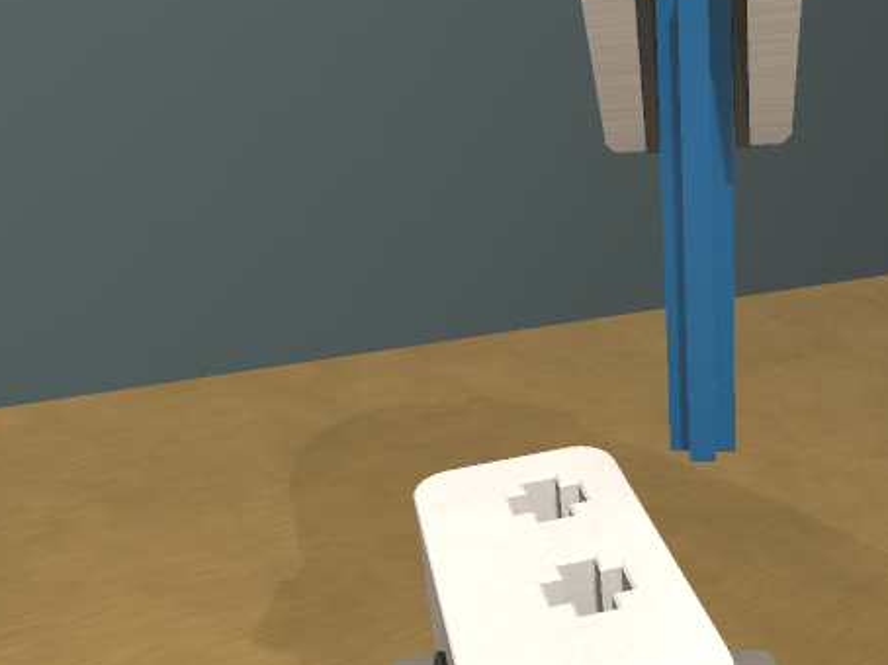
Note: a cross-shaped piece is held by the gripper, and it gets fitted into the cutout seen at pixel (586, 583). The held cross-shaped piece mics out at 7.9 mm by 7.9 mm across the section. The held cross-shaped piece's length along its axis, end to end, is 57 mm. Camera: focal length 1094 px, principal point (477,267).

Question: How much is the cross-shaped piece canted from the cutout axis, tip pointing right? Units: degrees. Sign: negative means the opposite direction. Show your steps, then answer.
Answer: Tip at (702,446)
50 mm back along its center line: (694,44)
If it were straight, that would be at (688,45)
The difference has a component of 5.9 px right
At about 9.43 px/mm, that's 5.9 / 9.43 = 0.6 mm
Its tail end leans asin(0.6 / 50) = 1° that way, so its tip points left
Answer: -1

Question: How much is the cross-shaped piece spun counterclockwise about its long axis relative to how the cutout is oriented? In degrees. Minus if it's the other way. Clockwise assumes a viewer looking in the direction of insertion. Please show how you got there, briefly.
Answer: Across its tip, its midline runs from (670,445) to (735,446)
Matched to the cutout, that would run from (672,451) to (732,440)
So it's rolled about 22° clockwise
Answer: -22

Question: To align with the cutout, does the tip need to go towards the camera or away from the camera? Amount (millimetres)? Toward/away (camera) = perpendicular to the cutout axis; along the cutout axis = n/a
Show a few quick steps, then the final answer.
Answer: Tip at (702,446), cutout at (586,583)
Gap along the axis ≈ 1.7 mm
Pushed straight in, it lands at (703,458)
Its miss has a component of 122.2 px away from the camera
Scale that way ≈ 5.03 px/mm
Offset = 122.2 / 5.03 = 24.3 mm
Answer: Towards, 24.3 mm
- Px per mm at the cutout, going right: 9.4
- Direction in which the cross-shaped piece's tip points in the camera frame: [0.09, 0.93, 0.36]
